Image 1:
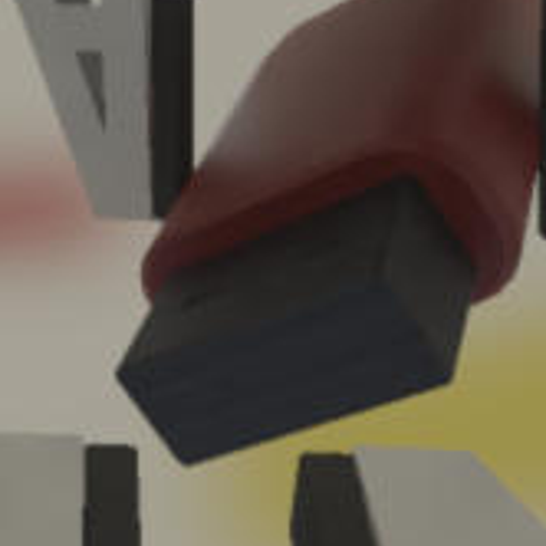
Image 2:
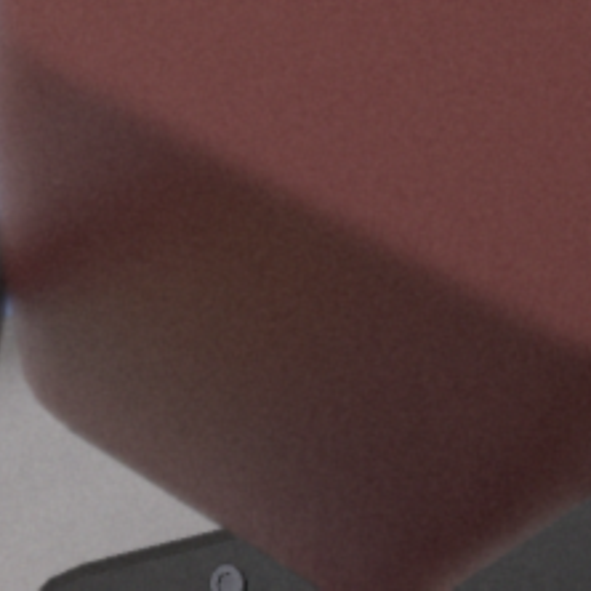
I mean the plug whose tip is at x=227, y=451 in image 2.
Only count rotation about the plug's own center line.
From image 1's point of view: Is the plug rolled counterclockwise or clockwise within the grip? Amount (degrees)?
Counterclockwise, 28°

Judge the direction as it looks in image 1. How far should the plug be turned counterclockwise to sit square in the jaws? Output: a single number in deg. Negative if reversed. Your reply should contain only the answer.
-28

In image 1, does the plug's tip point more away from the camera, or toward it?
Toward
